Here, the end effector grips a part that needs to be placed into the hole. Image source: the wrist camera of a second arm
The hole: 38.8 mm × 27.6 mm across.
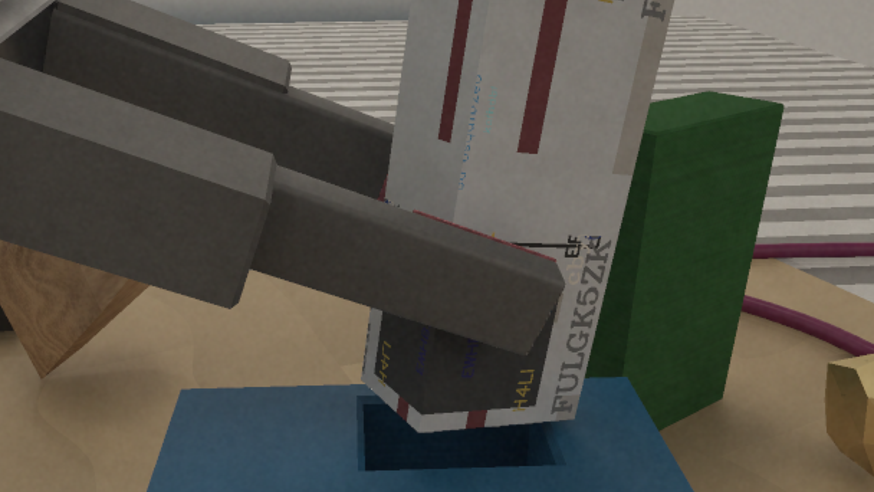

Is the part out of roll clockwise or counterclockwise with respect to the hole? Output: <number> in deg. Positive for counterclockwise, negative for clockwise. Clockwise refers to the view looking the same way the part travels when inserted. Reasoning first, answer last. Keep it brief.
Across its lower end, its midline runs from x=387, y=405 to x=537, y=395
Matched to the hole, that would run from x=378, y=391 to x=552, y=409
So it's rolled about 24° counterclockwise
Final answer: 24
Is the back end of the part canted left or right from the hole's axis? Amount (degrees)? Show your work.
Lower end at x=466, y=400
50 mm back along its center line: x=510, y=162
If it were straight, that would be at x=476, y=166
The difference has a component of 34.9 px right
At about 5.32 px/mm, that's 34.9 / 5.32 = 6.6 mm
Its back end leans asin(6.6 / 50) = 8° that way, so its lower end points left
Final answer: 8 deg right
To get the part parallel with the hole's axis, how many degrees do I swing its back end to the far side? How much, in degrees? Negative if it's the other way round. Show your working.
If it were straight, the part would be seen about 60° from end-on
It's seen about 69° from end-on
Its back end leans 69 - 60 = 9° to the far side, so its lower end points to the near side
Final answer: -9
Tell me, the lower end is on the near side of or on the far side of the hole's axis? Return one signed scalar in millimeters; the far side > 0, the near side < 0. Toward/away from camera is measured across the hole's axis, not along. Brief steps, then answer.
Lower end at x=466, y=400, hole at x=454, y=428
Gap along the axis ≈ 4.9 mm
Pushed straight in, it lands at x=465, y=420
Its miss has a component of 8.2 px to the far side
Scale that way ≈ 2.4 px/mm
Offset = 8.2 / 2.4 = 3.4 mm
Final answer: 3.4
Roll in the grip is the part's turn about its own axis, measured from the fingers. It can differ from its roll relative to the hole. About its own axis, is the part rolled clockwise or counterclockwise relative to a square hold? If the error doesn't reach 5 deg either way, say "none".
Counterclockwise
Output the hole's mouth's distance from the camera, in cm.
18.8 cm
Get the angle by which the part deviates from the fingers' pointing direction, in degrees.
78
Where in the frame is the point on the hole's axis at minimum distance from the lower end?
x=455, y=408
